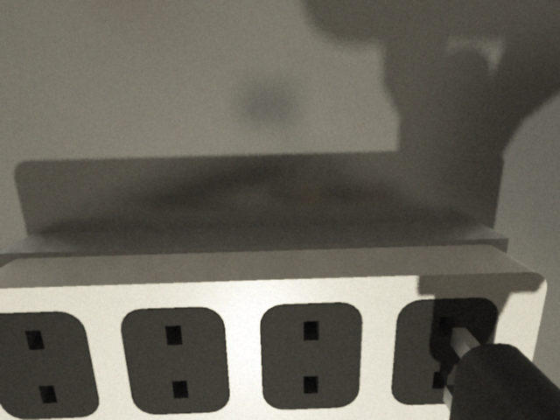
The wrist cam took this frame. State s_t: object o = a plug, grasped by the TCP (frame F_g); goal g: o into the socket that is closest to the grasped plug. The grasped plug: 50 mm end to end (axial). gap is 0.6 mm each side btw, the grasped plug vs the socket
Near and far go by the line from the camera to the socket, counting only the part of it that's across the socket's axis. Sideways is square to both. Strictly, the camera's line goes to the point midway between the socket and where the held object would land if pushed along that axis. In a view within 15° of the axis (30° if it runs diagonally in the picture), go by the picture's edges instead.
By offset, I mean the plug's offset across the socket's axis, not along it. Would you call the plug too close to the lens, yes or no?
Yes
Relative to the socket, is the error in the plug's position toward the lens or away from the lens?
Toward the lens
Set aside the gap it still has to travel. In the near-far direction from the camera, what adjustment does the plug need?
Move it farther from the camera.
